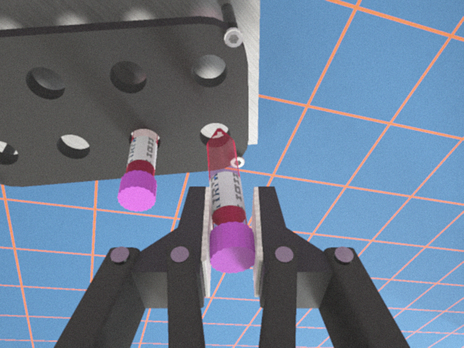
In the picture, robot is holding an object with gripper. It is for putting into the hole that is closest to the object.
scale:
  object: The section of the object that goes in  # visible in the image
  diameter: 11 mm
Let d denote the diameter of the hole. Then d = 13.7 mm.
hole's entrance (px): [215, 135]
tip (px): [219, 130]
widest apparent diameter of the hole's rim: 31 px
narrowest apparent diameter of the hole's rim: 24 px
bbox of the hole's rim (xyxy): [199, 123, 230, 147]
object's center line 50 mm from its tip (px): [230, 227]
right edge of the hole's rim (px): [230, 134]
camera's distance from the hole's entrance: 16.2 cm
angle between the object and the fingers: 6 deg
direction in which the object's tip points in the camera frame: [-0.09, -0.69, 0.72]
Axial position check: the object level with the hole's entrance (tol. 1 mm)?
no
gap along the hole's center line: 8.3 mm
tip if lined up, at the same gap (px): [216, 147]
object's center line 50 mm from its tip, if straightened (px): [229, 227]
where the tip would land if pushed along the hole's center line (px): [218, 118]
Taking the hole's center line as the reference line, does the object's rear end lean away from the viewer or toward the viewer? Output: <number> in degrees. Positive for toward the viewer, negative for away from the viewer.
0
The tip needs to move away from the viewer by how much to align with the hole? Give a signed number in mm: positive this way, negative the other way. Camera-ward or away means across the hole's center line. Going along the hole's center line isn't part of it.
8.9
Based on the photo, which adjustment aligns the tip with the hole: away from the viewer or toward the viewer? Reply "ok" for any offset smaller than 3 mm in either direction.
away
